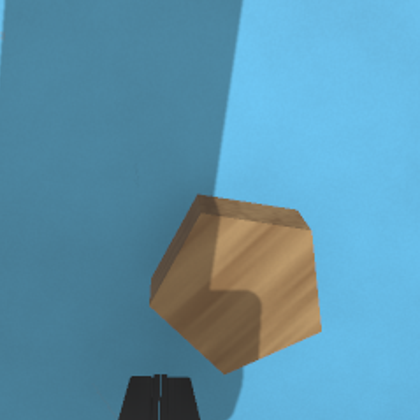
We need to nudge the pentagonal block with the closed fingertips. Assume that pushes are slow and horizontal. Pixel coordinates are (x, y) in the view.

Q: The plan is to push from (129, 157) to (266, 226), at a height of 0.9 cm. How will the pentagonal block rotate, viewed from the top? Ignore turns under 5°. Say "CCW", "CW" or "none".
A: CW
